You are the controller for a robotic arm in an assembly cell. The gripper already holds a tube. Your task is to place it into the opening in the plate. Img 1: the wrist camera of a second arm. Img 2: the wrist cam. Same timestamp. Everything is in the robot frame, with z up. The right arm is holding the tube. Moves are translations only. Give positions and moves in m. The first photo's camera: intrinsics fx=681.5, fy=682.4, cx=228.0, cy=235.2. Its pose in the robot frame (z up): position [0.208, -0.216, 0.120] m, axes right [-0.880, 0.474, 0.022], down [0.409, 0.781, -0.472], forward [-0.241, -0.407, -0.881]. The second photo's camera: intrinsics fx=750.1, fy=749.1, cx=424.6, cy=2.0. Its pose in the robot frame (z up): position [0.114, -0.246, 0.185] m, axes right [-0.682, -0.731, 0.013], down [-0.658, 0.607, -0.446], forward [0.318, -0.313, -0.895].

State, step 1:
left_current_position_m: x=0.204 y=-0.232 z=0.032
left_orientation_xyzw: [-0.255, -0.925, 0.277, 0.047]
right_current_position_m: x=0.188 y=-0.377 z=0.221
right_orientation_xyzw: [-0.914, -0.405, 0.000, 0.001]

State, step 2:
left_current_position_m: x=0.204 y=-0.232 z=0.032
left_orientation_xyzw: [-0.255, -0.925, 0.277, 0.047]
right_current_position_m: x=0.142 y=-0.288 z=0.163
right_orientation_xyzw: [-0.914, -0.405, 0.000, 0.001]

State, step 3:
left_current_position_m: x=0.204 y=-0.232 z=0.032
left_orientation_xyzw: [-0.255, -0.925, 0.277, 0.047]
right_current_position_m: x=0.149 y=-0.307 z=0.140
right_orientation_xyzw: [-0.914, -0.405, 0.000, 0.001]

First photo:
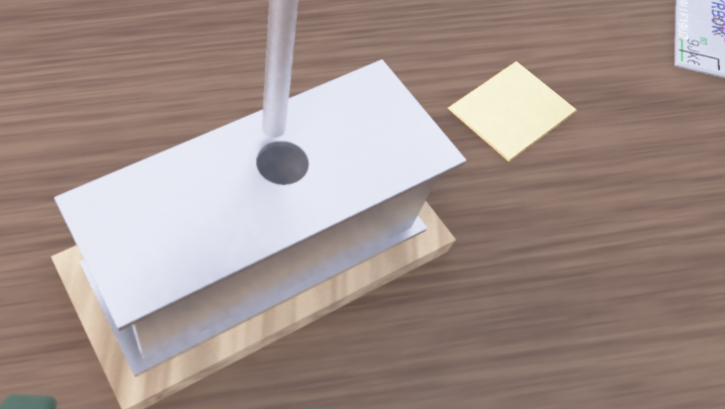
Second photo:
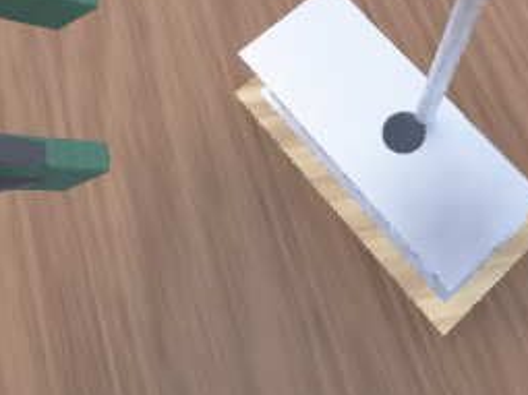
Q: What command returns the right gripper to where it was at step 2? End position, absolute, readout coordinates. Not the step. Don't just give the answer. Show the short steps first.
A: Now at x=0.149 y=-0.307 z=0.140
Move by x=-0.007 y=0.019 z=0.023
x: 0.149 - 0.007 = 0.142
y: -0.307 + 0.019 = -0.288
z: 0.140 + 0.023 = 0.163
Answer: x=0.142 y=-0.288 z=0.163

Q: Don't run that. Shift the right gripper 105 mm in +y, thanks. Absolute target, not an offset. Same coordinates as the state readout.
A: x=0.149 y=-0.202 z=0.140

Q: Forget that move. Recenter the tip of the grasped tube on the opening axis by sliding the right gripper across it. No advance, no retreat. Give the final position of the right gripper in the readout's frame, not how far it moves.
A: x=0.150 y=-0.301 z=0.140
